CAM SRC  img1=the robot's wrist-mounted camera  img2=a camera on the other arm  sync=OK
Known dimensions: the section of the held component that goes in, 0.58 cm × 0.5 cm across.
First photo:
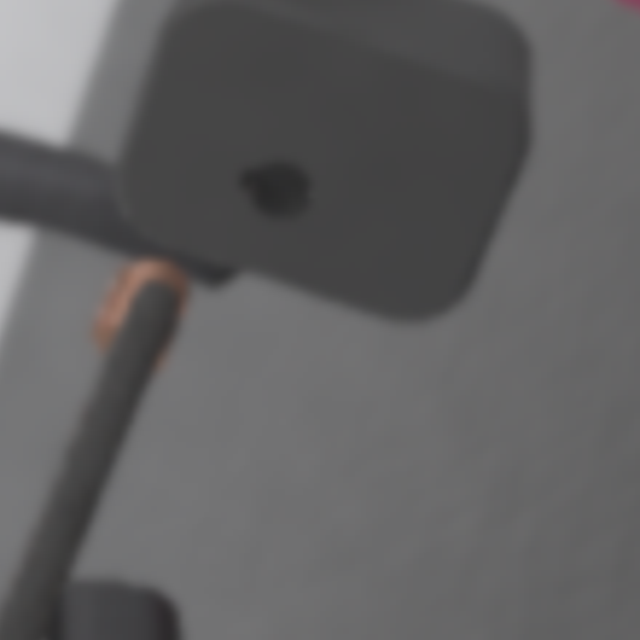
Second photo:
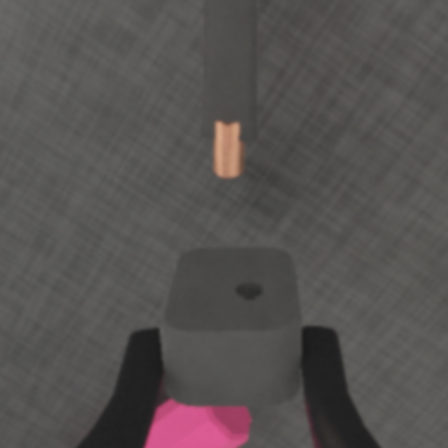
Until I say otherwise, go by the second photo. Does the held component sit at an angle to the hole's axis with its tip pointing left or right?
Left
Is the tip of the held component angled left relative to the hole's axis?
Yes
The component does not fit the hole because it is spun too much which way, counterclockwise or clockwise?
clockwise
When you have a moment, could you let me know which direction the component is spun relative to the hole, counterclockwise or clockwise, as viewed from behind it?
Clockwise
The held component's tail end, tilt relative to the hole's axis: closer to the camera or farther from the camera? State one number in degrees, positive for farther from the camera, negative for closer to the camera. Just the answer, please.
-2
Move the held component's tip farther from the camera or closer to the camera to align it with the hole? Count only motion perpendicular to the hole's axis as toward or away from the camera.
Farther
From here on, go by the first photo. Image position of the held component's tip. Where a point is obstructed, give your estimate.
(159, 287)
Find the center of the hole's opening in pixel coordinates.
(280, 190)
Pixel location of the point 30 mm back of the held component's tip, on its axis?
(59, 530)
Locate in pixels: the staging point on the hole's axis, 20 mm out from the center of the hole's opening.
(253, 302)
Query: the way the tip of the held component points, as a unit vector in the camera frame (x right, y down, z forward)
[0.26, -0.47, 0.84]
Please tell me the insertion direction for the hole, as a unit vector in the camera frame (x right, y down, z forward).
[0.21, -0.44, 0.88]
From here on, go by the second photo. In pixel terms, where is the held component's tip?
(228, 171)
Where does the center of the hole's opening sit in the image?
(249, 289)
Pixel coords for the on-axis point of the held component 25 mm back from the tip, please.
(231, 14)
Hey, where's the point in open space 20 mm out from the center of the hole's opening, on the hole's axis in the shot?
(247, 194)
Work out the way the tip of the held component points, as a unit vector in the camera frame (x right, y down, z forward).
[-0.03, 0.89, 0.45]
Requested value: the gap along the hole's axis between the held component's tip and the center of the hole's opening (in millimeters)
27.4 mm
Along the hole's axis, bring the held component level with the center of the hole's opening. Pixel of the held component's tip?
(234, 311)
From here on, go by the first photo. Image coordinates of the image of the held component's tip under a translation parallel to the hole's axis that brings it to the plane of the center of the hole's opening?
(208, 136)
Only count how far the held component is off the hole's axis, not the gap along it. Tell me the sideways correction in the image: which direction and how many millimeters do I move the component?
Right, 7.3 mm
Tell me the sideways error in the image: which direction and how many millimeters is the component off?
Left, 7.3 mm
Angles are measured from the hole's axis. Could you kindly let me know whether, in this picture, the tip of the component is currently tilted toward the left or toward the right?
The tip is tilted toward the right.
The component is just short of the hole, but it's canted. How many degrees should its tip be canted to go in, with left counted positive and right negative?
+2°
